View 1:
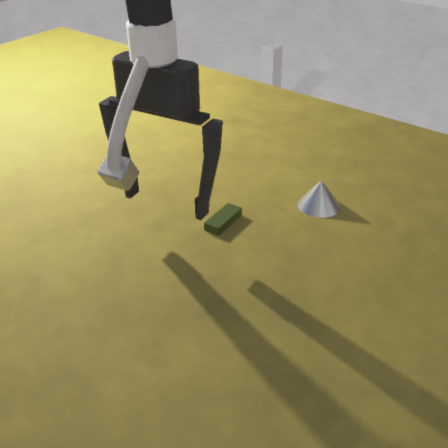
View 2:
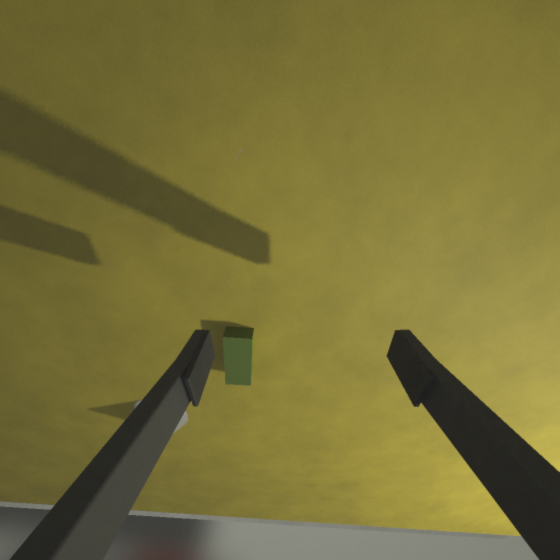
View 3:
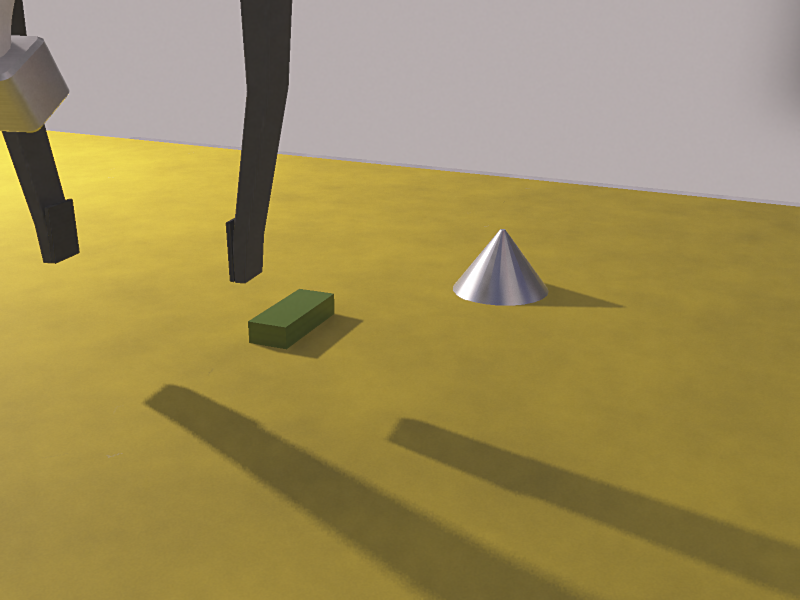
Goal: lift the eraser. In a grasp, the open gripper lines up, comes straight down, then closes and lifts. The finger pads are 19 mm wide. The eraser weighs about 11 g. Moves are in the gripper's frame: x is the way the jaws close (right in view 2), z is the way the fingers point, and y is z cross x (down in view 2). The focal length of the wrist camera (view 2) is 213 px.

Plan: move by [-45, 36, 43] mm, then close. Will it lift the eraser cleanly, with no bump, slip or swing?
Yes.
